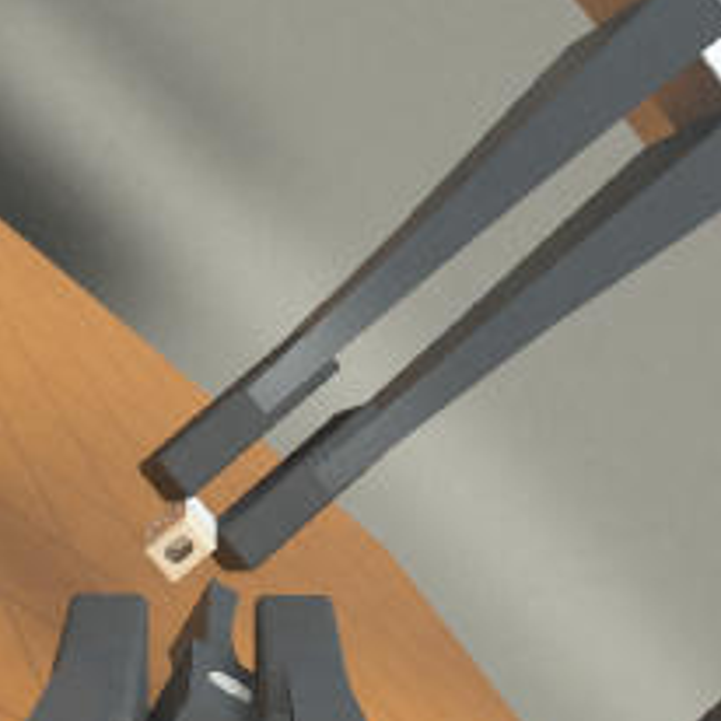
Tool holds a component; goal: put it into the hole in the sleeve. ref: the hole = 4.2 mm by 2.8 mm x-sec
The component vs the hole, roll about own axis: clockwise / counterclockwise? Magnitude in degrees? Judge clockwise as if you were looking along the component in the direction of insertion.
Can't tell exactly from this view: probably between 7 degrees counterclockwise and 37 degrees counterclockwise. I'd look again from closer, or from another side.

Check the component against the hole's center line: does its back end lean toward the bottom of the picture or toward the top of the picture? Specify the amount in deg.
0 degrees

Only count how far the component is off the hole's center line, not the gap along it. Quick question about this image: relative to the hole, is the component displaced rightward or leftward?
It's displaced rightward.

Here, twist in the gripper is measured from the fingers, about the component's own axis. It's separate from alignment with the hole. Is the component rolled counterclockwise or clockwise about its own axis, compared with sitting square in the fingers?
clockwise

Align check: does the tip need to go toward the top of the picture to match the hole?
yes

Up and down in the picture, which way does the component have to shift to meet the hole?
Up

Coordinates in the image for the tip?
(204, 604)

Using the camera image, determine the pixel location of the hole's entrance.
(178, 550)

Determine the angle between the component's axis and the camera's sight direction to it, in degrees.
13 degrees

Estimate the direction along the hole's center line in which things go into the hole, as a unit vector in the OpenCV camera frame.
[-0.02, -0.21, 0.98]

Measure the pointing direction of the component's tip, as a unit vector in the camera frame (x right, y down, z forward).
[-0.02, -0.21, 0.98]

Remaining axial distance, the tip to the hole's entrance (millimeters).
Hard to tell when looking along the axis: probably 6 to 29 mm. A side view would settle it.

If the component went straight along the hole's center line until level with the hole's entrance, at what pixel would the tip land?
(205, 561)
